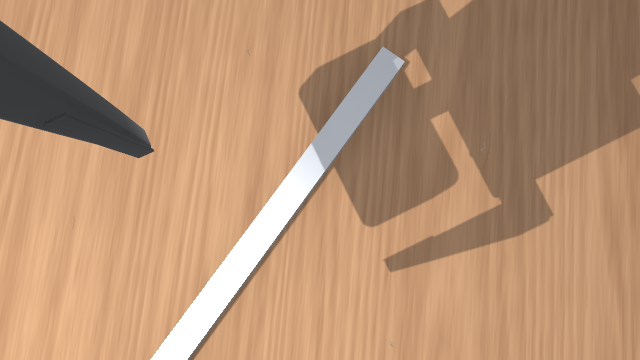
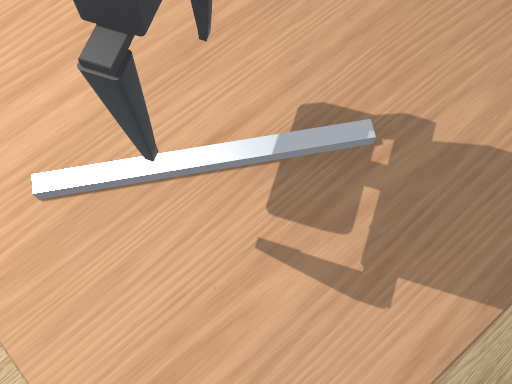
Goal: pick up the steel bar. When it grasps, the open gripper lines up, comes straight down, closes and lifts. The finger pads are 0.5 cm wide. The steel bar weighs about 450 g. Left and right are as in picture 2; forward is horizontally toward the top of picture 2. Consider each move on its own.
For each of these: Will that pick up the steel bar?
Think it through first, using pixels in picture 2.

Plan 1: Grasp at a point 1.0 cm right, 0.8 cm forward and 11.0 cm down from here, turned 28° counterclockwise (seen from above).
Open fingertips: [202, 111] and [215, 202]
Their height above the table: 0.5 cm
Way in: clear.
The fingers overlap it by 0.7 cm from their tips.
Width at the pads: 1.6 cm
Once gripped, the pads press on it head-on.
Weight: about 450 g
Center of mass: [206, 158], 0.2 cm horizontally from the middle of where it's gripped
The pads can hold that.
Answer: Yes.

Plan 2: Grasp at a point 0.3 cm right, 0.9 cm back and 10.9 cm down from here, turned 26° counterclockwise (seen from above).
Open fingertips: [194, 128] and [204, 223]
Their height above the table: 0.6 cm
Way in: clear.
The fingers overlap it by 0.6 cm from their tips.
Width at the pads: 1.7 cm
Once gripped, the pads press on it about 5° from head-on.
Weight: about 450 g
Center of mass: [206, 158], 0.7 cm horizontally from the middle of where it's gripped
The pads can hold that.
Answer: Yes.

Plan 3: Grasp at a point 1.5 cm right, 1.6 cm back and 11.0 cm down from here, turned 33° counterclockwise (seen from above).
Open fingertips: [203, 137] and [226, 231]
Their height above the table: 0.6 cm
Way in: clear.
The fingers overlap it by 0.7 cm from their tips.
Width at the pads: 1.6 cm
Once gripped, the pads press on it head-on.
Weight: about 450 g
Center of mass: [206, 158], 0.1 cm horizontally from the middle of where it's gripped
The pads can hold that.
Answer: Yes.
